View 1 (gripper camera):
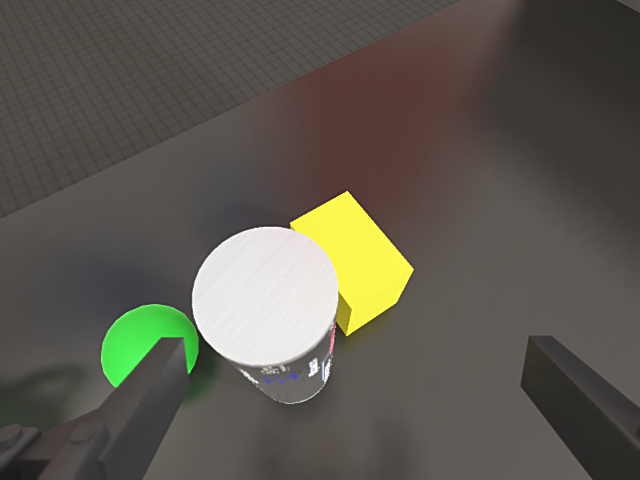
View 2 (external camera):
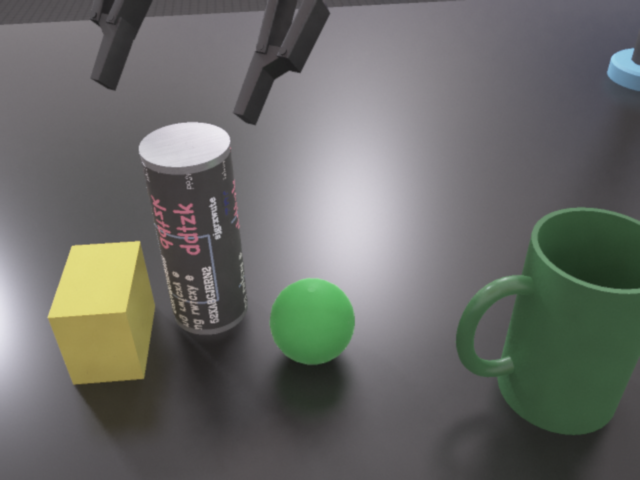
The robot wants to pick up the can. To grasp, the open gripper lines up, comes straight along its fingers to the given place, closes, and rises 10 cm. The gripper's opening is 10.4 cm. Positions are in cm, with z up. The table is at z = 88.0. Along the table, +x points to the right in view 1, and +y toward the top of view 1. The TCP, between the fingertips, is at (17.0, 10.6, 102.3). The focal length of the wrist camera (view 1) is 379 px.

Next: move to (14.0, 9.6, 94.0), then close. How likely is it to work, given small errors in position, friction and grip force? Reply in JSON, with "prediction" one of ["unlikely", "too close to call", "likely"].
{"prediction": "unlikely"}

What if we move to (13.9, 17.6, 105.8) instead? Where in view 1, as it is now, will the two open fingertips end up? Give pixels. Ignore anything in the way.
(90, 114) and (420, 112)

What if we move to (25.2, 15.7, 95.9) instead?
(398, 285) and (599, 285)

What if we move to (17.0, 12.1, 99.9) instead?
(213, 334) and (485, 333)

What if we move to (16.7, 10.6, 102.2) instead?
(177, 363) and (512, 362)
